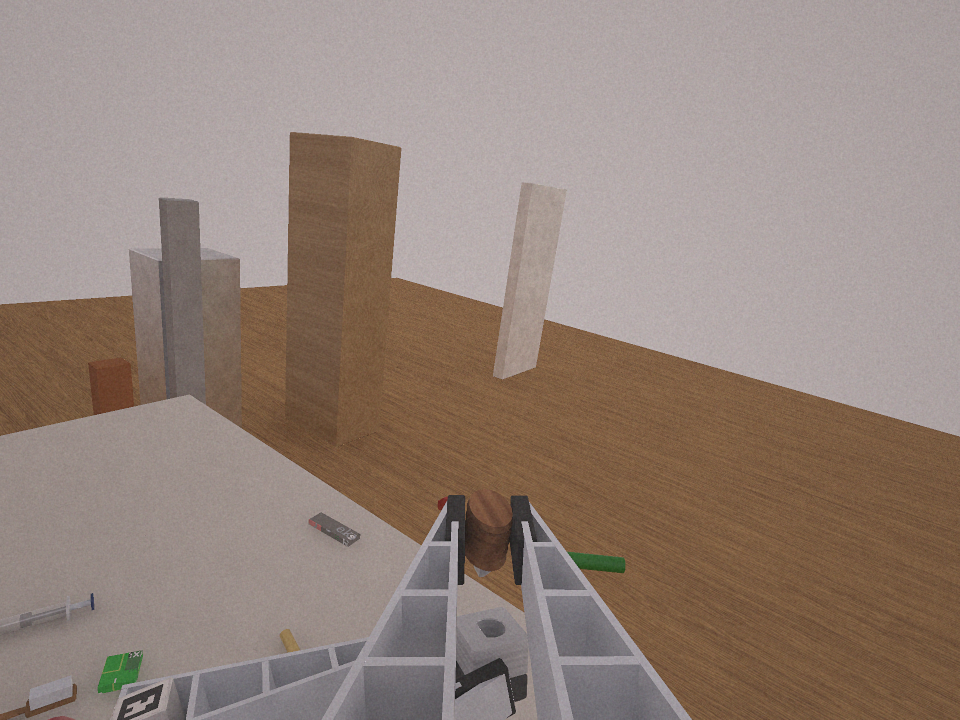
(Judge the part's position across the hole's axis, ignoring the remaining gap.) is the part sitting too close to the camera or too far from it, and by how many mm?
too far from the camera, 7.4 mm
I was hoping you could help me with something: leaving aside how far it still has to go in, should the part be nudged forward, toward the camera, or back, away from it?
forward
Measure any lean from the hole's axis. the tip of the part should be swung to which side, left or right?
right
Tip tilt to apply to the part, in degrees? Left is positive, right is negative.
-5°
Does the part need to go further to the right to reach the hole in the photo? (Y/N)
Y
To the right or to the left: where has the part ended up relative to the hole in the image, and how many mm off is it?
To the left, 4.3 mm
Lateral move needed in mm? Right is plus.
4.3 mm
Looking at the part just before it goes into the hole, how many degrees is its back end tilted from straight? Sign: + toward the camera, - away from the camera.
+24°
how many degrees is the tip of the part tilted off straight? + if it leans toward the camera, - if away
-24°
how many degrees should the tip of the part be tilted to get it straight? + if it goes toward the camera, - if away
+24°
